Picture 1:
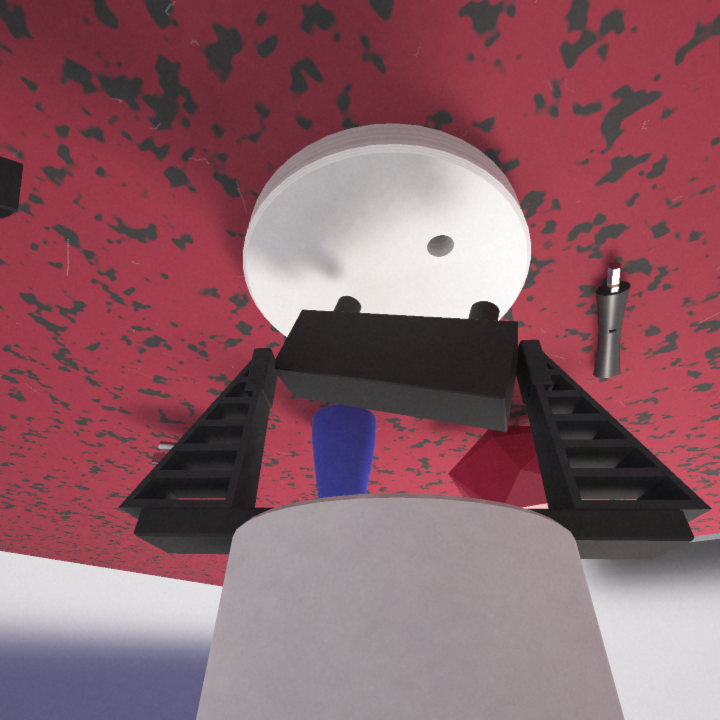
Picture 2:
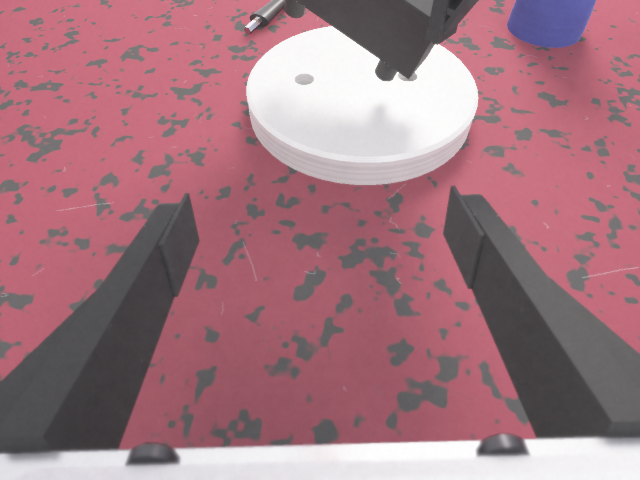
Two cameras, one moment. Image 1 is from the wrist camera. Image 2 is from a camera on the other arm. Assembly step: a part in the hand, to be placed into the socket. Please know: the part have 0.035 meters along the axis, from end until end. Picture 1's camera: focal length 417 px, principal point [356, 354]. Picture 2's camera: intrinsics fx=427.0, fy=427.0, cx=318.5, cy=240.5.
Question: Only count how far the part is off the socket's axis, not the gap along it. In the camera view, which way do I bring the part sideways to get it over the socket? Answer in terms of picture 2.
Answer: To the right

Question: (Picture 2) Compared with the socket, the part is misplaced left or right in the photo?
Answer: Left

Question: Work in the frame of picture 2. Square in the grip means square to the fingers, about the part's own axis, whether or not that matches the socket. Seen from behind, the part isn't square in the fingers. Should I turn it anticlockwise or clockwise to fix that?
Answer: clockwise

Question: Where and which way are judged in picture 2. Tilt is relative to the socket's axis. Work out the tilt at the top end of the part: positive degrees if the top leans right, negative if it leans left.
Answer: +16°

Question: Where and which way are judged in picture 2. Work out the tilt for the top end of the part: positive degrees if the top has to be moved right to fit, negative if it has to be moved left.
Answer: -16°

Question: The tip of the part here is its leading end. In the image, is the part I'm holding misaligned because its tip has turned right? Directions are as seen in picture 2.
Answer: No

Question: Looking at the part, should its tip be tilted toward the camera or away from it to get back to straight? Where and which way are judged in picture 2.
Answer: toward

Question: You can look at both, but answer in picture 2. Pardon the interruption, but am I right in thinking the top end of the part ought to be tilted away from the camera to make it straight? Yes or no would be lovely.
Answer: Yes

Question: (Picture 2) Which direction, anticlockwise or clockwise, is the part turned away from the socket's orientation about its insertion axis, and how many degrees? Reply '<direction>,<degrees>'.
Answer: clockwise,34
